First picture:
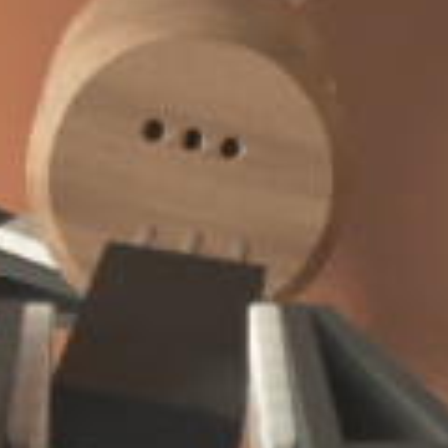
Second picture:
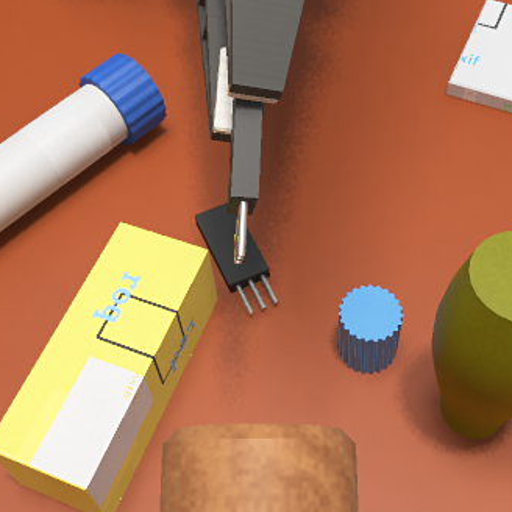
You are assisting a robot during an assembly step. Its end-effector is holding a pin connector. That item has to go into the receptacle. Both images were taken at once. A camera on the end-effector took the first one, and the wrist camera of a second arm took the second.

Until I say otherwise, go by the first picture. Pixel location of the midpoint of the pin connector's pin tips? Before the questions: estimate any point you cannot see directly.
[194, 239]
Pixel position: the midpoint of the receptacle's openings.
[193, 140]
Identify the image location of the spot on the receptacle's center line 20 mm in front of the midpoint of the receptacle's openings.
[194, 208]
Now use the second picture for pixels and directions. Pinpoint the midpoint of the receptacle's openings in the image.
[237, 429]
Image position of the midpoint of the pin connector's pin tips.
[239, 259]
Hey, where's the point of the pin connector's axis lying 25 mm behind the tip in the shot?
[246, 118]
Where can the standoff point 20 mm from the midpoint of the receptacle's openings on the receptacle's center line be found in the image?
[238, 302]
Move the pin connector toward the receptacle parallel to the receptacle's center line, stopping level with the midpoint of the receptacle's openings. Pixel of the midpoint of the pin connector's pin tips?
[237, 429]
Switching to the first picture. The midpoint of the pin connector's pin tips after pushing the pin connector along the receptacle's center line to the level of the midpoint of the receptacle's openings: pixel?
[193, 141]
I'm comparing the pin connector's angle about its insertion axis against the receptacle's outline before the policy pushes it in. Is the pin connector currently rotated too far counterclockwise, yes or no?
Yes.
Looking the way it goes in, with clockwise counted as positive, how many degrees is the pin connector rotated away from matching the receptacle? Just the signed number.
-6
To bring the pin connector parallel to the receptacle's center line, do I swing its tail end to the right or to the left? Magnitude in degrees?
Right, 6°
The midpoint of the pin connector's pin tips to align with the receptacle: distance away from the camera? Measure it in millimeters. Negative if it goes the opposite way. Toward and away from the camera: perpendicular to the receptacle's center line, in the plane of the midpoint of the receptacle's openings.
-0.1
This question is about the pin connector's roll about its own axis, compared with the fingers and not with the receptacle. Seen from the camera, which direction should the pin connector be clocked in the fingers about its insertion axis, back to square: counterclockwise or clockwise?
counterclockwise
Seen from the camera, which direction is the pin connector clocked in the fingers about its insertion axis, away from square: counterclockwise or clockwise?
clockwise
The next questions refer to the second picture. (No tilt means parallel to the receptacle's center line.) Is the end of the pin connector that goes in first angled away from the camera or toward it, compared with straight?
away
